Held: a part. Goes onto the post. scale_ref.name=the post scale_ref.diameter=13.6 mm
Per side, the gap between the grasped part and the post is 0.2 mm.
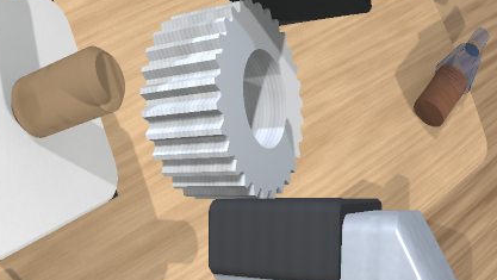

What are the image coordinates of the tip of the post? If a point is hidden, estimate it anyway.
(110, 75)

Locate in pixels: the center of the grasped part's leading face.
(198, 105)

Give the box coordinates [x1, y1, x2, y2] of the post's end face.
[95, 51, 125, 100]

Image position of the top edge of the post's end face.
(101, 51)

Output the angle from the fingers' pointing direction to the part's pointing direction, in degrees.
0

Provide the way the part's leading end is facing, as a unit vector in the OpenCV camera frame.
[-0.75, 0.00, 0.66]

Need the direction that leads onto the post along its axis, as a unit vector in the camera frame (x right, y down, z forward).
[-0.83, 0.22, 0.52]

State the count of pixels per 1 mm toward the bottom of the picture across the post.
5.2

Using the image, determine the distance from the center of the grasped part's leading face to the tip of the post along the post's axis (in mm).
20.0

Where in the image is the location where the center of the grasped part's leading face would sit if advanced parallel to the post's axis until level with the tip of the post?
(91, 140)

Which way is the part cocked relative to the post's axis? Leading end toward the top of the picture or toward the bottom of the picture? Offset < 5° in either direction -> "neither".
up

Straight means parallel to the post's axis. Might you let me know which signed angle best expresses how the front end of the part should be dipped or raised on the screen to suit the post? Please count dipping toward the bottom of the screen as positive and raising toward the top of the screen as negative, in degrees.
+9°

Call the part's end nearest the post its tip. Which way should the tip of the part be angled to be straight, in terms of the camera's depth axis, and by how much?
Toward the camera, 13°

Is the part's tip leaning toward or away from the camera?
It's leaning away from the camera.

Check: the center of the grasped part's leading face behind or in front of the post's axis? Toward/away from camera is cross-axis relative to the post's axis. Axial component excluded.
in front

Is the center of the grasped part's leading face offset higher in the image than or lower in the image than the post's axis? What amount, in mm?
9.8 mm lower
